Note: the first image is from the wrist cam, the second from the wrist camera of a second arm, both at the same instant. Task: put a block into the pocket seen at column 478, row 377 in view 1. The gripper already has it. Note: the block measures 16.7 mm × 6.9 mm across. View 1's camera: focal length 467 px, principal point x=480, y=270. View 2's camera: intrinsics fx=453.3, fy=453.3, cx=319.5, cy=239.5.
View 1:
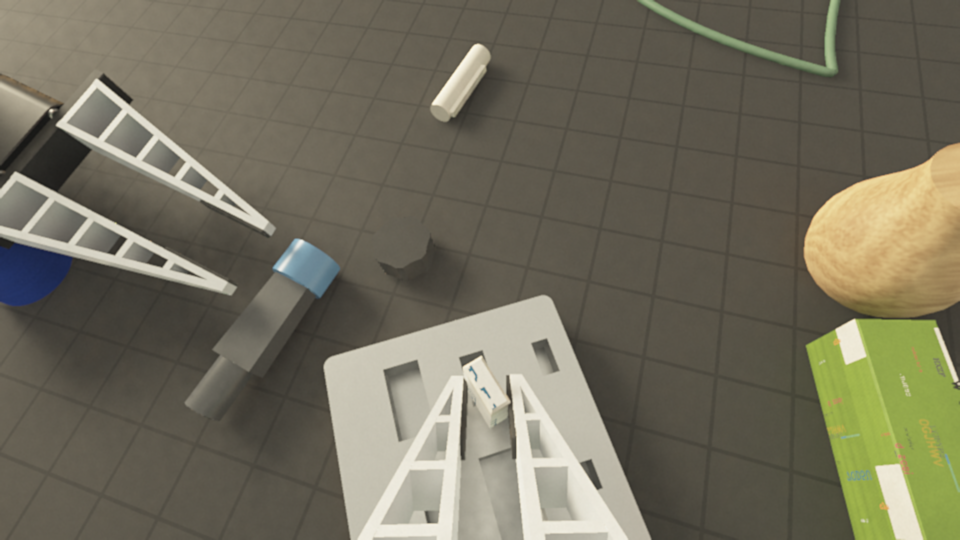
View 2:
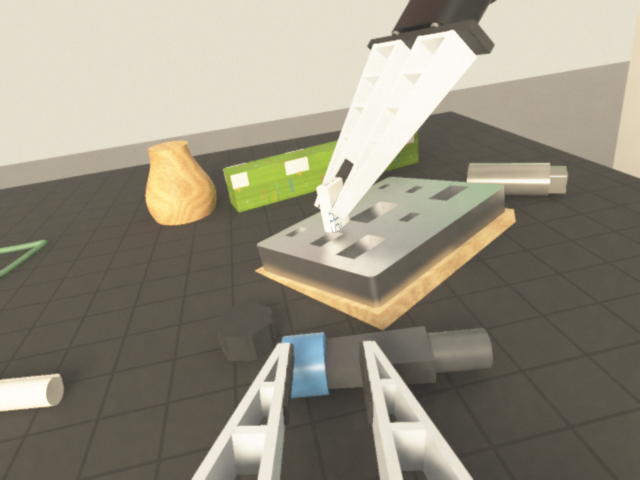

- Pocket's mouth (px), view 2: x=326, y=238
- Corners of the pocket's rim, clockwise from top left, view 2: x=308, y=244, x=332, y=231, x=343, y=233, x=320, y=246
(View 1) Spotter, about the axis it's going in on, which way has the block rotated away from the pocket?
Counterclockwise
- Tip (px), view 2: x=337, y=227
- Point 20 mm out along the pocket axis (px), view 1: x=477, y=362
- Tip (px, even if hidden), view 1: x=485, y=402
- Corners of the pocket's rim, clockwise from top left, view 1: x=458, y=357, x=482, y=349, x=498, y=398, x=473, y=406
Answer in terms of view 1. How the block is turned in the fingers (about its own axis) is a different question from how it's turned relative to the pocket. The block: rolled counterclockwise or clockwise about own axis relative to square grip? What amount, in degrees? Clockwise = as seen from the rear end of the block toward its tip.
30.2° counterclockwise
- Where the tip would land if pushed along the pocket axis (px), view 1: x=485, y=404
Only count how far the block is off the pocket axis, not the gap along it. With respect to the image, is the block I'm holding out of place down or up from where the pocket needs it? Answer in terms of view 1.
down
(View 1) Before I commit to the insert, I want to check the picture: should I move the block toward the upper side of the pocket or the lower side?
Move it toward the upper side in the picture.
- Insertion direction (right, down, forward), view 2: [0.19, 0.91, 0.38]
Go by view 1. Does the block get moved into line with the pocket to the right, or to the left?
left
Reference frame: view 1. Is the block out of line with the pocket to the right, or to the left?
right
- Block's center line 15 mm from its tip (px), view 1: x=486, y=393
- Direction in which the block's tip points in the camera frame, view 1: [0.01, 0.46, 0.89]
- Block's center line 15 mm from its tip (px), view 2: x=333, y=203
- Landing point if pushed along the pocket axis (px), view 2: x=338, y=231
